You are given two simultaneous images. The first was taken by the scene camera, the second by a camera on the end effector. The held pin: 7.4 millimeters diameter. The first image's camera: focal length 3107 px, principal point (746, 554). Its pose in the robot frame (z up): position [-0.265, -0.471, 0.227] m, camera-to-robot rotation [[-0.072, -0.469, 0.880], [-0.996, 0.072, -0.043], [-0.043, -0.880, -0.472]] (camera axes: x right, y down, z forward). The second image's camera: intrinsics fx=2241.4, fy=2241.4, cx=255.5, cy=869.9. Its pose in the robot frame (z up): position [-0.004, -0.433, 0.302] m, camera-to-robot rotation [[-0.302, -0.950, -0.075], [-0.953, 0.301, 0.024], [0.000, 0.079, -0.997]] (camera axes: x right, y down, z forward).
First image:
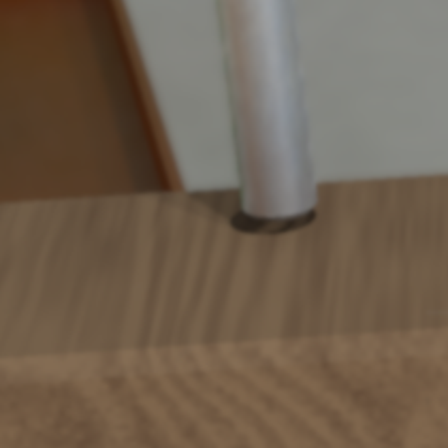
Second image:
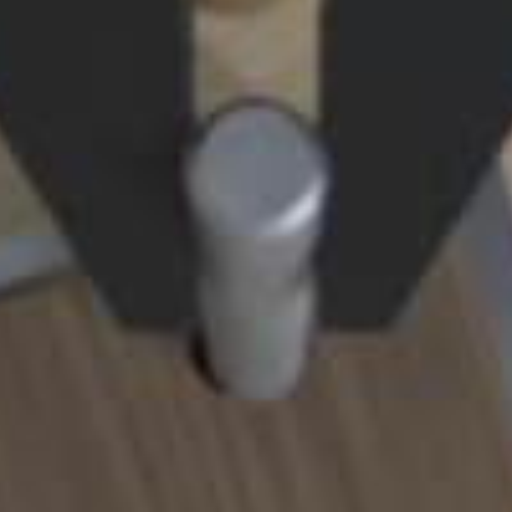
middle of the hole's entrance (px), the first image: (273, 218)
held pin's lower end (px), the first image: (280, 209)
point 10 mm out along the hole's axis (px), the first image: (261, 122)
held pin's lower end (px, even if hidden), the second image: (255, 357)
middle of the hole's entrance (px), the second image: (238, 344)
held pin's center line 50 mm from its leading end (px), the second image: (255, 232)
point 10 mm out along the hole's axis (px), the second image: (237, 324)
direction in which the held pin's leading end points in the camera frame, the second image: [0.00, -0.08, 1.00]
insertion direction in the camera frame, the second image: [0.00, -0.08, 1.00]
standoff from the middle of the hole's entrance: 2 mm
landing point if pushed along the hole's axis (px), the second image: (255, 359)
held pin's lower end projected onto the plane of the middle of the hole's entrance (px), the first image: (282, 223)

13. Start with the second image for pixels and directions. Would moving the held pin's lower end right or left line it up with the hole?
left

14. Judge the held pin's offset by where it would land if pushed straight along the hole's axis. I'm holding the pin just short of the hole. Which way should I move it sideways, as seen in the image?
Left.

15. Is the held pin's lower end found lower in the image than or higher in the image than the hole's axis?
lower

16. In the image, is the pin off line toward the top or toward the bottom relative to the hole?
Toward the bottom

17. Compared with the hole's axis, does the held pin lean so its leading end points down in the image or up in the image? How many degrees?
0 degrees
